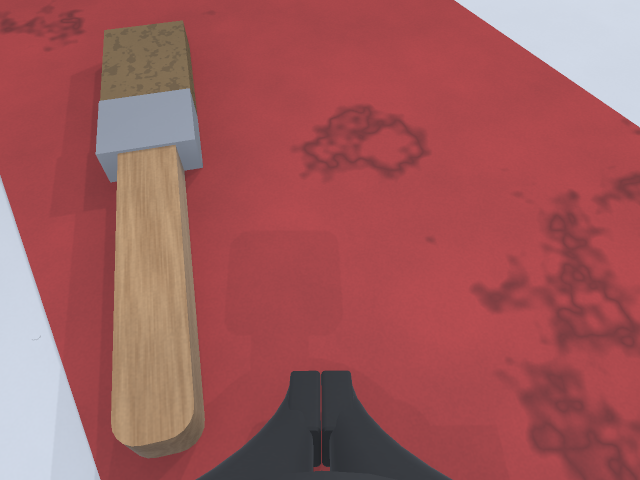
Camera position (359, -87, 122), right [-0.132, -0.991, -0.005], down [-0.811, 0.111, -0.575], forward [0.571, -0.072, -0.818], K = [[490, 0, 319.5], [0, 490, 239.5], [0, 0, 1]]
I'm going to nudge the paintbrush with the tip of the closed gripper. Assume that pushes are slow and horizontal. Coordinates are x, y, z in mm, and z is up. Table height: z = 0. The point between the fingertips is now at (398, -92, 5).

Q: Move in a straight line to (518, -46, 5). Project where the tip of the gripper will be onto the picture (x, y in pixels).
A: (157, 88)

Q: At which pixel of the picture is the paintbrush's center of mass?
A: (152, 164)

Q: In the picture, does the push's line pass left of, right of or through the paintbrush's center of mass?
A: Right of it

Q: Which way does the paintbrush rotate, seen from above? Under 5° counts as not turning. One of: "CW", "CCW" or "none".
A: CCW
